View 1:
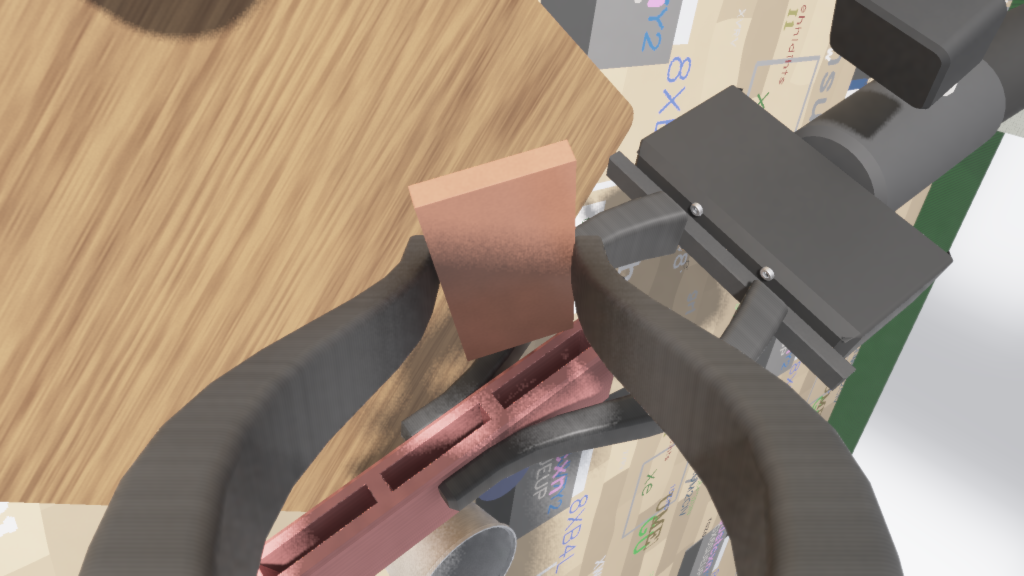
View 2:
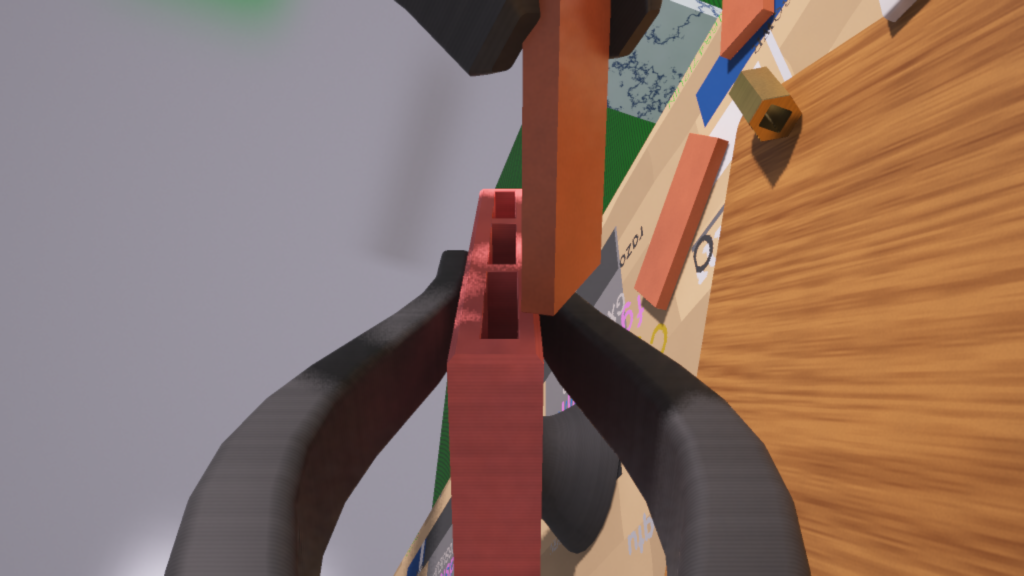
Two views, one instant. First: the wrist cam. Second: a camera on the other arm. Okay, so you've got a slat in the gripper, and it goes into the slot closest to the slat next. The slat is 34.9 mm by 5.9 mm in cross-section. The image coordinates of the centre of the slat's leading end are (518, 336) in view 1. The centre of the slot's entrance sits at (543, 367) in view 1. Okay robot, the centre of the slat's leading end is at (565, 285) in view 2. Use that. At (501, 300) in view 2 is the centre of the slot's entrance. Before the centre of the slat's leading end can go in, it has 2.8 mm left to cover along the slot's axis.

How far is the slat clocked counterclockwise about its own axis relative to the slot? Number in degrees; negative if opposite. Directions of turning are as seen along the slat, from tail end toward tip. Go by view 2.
-20
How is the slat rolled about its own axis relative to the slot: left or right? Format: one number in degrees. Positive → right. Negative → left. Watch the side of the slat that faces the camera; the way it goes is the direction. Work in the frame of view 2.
-20
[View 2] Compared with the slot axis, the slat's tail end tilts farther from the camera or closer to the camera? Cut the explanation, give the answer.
Farther
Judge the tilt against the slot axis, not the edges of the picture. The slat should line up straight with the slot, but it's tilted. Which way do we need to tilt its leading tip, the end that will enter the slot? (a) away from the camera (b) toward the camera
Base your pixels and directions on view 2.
a
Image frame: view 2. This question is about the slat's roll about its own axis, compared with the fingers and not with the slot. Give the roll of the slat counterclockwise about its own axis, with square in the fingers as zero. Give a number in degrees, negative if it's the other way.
17
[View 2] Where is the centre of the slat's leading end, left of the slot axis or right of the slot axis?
Right
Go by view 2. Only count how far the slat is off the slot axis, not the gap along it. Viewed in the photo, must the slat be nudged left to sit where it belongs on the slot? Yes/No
Yes
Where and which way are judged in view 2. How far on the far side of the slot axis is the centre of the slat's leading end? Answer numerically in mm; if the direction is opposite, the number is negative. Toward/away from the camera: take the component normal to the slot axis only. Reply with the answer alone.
1.0
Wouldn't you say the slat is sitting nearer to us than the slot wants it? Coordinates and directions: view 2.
No
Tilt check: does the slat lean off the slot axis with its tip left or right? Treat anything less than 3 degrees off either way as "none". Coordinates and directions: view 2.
none
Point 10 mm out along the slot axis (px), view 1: (544, 355)
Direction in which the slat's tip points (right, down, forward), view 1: [0.07, 0.46, 0.89]
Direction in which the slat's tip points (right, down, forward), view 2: [0.00, 0.95, 0.30]
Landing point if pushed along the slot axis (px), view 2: (564, 299)
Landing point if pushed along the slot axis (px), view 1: (518, 340)
